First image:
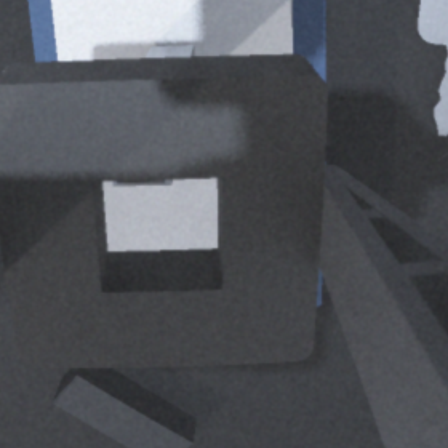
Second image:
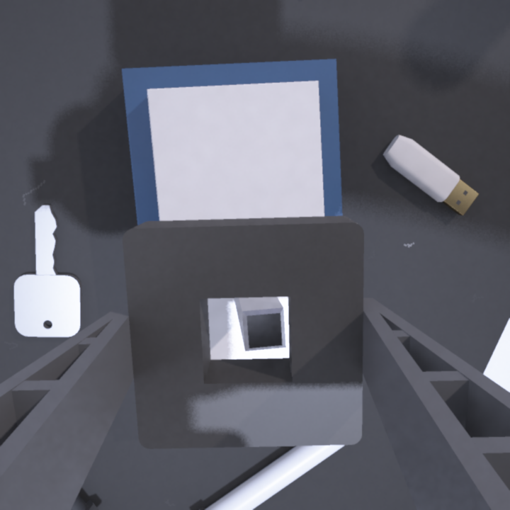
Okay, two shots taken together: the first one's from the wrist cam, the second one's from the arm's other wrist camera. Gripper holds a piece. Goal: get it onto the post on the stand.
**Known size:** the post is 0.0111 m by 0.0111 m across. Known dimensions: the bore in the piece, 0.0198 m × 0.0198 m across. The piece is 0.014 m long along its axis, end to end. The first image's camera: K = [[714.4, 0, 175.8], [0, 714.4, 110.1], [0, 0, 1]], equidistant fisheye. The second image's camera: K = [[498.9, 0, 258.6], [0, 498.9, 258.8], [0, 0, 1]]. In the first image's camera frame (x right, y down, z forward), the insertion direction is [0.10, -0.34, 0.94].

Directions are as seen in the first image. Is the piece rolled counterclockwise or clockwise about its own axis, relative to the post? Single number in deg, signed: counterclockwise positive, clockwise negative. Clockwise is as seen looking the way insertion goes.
-2
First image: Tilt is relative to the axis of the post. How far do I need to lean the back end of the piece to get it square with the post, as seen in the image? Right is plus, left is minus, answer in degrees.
-5°
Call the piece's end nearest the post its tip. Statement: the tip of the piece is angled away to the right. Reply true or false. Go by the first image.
false
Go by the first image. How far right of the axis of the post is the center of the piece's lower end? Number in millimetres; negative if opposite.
5.8
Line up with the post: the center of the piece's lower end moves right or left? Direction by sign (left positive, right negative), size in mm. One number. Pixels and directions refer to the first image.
5.8
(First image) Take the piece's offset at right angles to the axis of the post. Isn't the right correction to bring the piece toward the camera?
Yes
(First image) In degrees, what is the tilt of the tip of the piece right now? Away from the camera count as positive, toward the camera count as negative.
+4°
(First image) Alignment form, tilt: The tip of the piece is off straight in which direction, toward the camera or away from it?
The tip is off straight by 4° away from the camera.
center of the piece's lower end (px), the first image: (160, 200)
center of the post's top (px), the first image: (138, 160)
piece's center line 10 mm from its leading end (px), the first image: (159, 226)
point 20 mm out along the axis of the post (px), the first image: (119, 212)
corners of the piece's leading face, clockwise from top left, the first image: (1, 62), (310, 52), (299, 315), (33, 322)
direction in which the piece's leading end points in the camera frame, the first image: [-0.01, -0.30, 0.95]
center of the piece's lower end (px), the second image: (248, 321)
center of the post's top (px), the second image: (264, 330)
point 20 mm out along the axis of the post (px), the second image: (274, 356)
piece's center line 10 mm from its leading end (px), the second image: (247, 334)
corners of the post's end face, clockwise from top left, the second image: (246, 315), (280, 312), (282, 345), (249, 348)
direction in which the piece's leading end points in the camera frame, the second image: [0.01, -0.19, 0.98]
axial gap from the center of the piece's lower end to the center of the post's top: 6.4 mm
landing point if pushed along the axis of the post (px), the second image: (246, 314)
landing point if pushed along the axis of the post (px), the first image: (164, 184)
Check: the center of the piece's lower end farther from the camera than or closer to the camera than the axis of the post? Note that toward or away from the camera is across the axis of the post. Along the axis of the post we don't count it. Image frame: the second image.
closer
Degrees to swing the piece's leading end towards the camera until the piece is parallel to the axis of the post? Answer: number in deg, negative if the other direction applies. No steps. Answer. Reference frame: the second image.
0
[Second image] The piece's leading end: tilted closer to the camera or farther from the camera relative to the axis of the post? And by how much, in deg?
0 degrees
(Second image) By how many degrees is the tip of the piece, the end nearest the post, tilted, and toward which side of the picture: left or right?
7° to the right
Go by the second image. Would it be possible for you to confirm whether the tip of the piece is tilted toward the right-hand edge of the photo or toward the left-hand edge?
It is tilted toward the right-hand edge.
